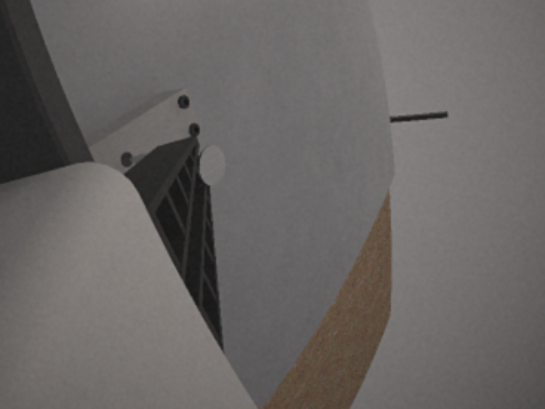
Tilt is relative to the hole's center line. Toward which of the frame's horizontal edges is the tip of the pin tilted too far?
Toward the top edge
